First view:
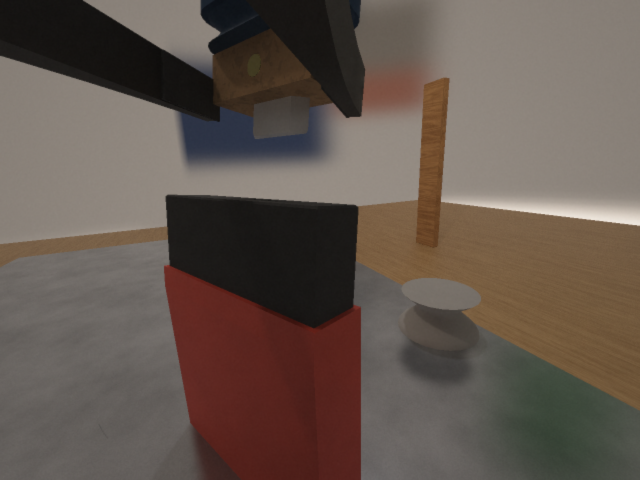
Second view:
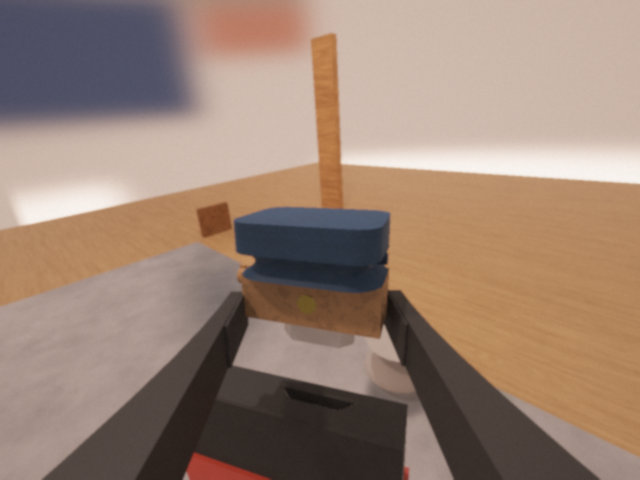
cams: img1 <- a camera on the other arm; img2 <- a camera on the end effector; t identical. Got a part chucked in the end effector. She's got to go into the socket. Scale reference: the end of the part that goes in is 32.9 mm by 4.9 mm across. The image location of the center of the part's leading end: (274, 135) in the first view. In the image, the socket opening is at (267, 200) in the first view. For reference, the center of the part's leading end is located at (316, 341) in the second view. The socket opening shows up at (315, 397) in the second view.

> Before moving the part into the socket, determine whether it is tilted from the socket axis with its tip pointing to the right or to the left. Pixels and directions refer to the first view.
left
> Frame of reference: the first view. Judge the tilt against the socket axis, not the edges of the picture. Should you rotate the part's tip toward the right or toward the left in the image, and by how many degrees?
Toward the right, 2°
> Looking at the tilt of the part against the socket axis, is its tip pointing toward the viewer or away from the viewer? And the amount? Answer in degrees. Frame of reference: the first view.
toward, 1°
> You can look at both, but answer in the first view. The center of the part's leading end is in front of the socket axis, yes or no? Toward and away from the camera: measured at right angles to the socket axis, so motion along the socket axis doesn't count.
no
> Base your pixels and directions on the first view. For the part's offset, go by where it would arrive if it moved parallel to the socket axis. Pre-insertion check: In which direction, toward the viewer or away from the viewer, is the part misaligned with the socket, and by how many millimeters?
Away from the viewer, 2.6 mm
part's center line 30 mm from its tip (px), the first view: (277, 58)
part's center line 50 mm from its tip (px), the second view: (315, 230)
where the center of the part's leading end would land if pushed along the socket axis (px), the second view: (318, 391)
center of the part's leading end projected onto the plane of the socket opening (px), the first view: (274, 200)
